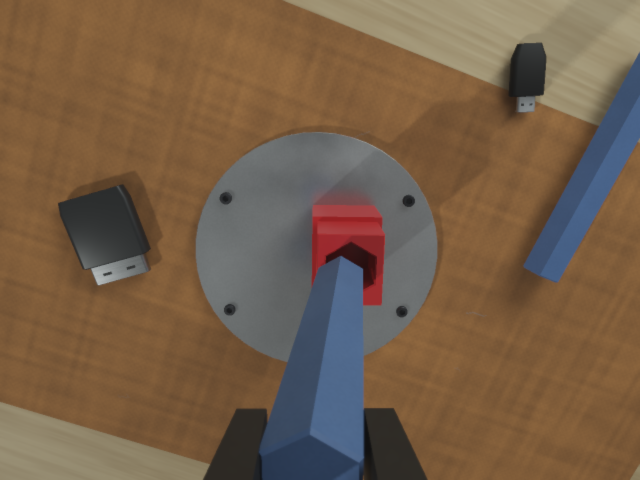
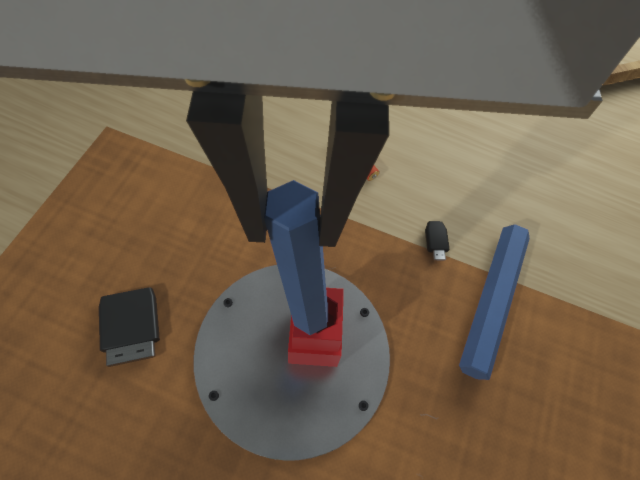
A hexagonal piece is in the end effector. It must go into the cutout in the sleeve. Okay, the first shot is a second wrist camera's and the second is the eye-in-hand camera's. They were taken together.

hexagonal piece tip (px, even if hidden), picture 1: (340, 280)
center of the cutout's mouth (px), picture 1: (350, 270)
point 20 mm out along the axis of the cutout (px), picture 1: (354, 289)
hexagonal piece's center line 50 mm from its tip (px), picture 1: (332, 335)
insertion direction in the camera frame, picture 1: [-0.01, -0.25, 0.97]
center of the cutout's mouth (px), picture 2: (318, 312)
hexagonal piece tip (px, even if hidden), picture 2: (311, 317)
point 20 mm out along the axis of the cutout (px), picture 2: (320, 298)
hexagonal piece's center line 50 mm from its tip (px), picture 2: (304, 277)
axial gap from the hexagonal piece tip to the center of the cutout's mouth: 0.10 cm
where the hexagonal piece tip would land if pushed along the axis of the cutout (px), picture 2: (311, 318)
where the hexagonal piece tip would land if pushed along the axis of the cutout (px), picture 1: (340, 279)
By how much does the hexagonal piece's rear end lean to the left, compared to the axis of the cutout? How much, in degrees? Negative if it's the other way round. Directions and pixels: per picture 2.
6
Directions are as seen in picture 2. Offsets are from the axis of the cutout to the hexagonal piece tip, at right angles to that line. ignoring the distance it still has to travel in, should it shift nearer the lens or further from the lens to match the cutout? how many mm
further from the lens, 3.6 mm
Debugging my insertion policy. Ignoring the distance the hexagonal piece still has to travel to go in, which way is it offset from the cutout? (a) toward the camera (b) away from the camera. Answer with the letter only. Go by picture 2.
a
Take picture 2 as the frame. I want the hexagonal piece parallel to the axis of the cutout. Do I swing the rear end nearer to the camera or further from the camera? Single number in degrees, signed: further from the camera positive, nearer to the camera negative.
-1
